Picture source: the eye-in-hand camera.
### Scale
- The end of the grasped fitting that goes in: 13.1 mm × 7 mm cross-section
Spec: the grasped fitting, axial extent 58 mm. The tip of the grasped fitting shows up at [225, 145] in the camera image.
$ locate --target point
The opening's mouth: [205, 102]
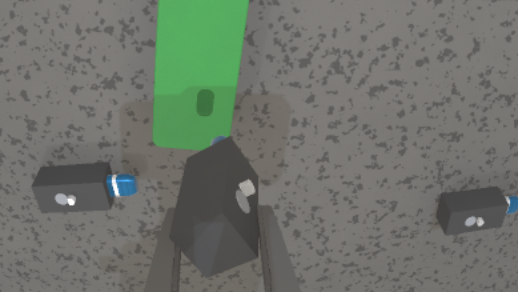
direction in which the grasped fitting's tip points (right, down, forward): [0.05, -0.58, 0.82]
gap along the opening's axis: 28.3 mm
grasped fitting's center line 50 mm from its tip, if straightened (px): [226, 236]
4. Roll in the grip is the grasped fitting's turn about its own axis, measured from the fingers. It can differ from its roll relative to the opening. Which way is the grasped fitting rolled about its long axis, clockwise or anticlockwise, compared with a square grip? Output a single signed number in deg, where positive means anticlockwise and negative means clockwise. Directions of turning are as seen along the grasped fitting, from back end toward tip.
32
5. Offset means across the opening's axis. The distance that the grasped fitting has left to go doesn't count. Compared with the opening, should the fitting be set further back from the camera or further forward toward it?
Further forward
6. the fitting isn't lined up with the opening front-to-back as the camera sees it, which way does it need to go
forward, toward the camera
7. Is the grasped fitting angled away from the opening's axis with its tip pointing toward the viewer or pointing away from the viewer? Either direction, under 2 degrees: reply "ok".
away
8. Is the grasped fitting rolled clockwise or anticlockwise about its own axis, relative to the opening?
anticlockwise
